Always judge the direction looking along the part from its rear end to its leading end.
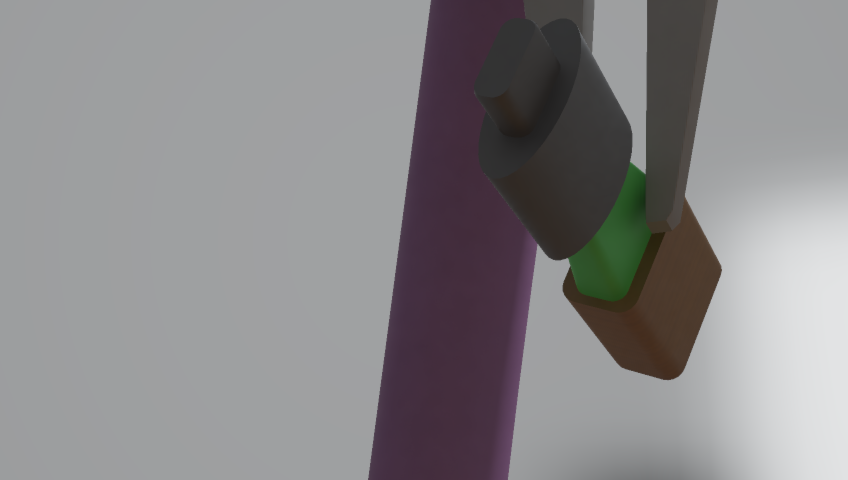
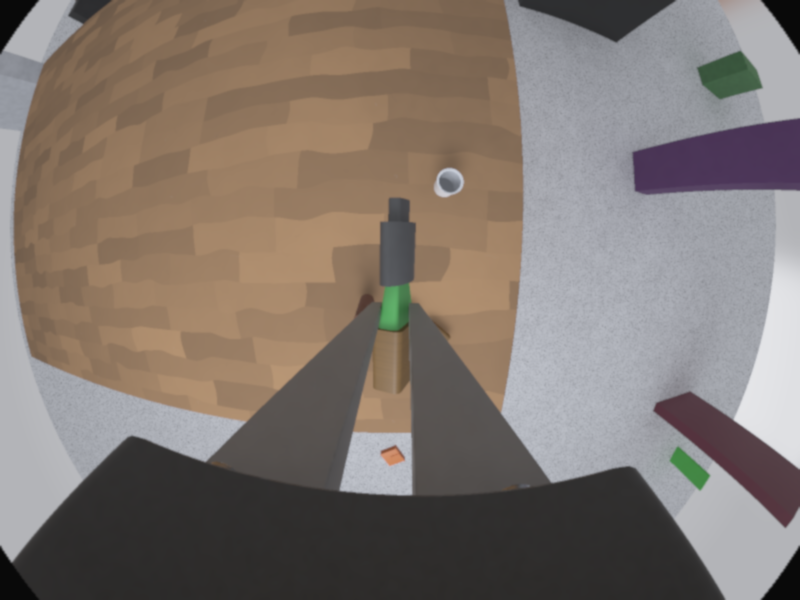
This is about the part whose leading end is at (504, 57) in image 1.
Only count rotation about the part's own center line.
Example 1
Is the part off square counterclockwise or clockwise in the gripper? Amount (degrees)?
counterclockwise, 21°
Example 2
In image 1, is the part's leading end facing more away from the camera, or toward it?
toward
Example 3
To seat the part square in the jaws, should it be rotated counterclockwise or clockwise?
clockwise
